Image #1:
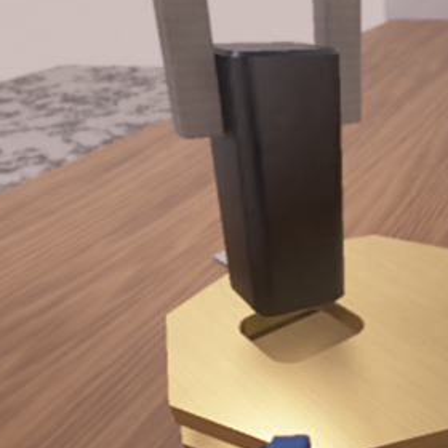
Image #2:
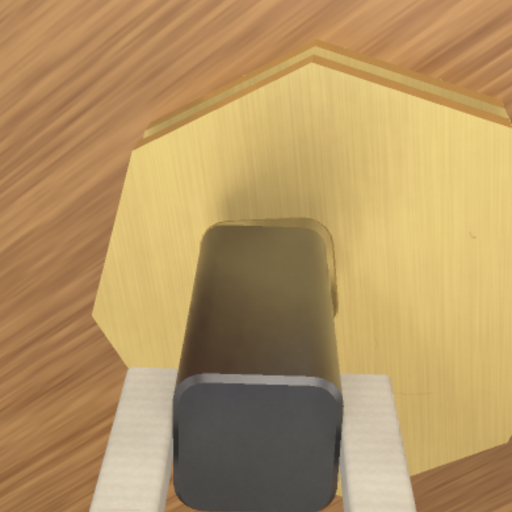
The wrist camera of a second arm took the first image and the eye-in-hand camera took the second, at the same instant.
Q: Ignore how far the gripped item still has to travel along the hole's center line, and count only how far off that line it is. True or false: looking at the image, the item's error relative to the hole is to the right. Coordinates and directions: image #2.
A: False
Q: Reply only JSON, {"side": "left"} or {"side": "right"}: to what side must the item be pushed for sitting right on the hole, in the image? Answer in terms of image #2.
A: {"side": "right"}
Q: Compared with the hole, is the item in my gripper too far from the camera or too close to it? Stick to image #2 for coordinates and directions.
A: It's too close to the camera.
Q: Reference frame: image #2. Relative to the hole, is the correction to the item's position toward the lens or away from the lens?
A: Away from the lens
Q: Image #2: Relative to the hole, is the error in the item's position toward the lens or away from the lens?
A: Toward the lens
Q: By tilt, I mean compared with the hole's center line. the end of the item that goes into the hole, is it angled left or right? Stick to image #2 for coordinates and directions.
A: left
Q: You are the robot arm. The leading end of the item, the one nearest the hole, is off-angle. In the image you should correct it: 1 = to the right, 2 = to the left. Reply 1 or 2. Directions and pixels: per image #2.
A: 1
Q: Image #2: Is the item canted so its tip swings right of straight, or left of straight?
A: Left
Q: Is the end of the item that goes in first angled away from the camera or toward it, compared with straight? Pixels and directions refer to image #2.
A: away
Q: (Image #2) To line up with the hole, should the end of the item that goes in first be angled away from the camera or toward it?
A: toward
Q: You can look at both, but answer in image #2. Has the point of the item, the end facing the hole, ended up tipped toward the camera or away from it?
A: Away from it
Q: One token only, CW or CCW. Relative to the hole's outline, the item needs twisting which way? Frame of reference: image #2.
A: CCW
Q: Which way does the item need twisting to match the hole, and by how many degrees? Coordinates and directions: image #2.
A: Counterclockwise, 8°
